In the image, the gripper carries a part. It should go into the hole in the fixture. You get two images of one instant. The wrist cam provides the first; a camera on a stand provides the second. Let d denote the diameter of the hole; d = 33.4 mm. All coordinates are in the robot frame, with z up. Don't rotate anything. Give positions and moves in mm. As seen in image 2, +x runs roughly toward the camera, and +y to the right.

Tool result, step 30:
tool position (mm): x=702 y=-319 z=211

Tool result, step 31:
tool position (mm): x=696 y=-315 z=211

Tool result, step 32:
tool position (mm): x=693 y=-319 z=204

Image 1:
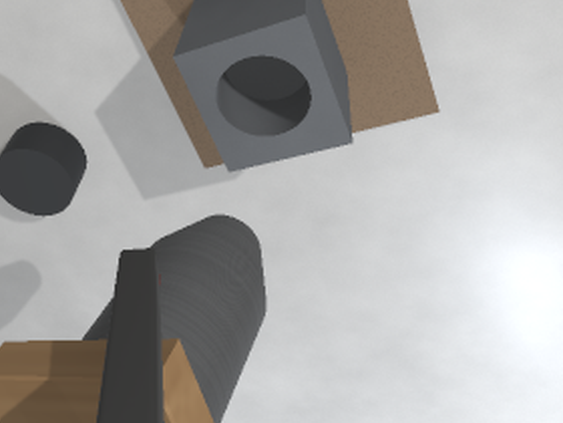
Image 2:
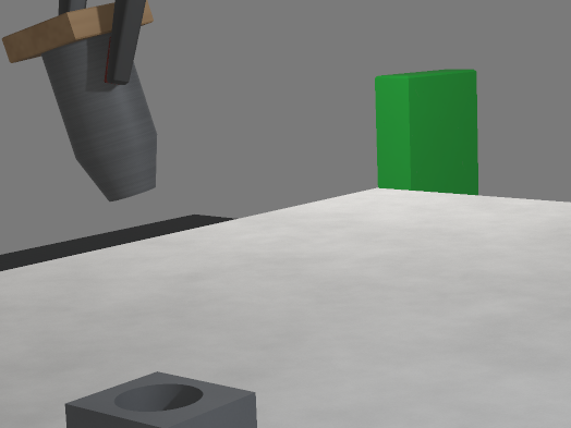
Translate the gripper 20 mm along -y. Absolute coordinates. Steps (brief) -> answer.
Now at x=693 y=-319 z=204
Move by x=0 y=-20 z=0
x: 693 + 0 = 693
y: -319 - 20 = -339
z: 204 + 0 = 204
=> x=693 y=-339 z=204
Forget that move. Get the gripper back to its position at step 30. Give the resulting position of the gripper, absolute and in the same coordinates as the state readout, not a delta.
x=702 y=-319 z=211
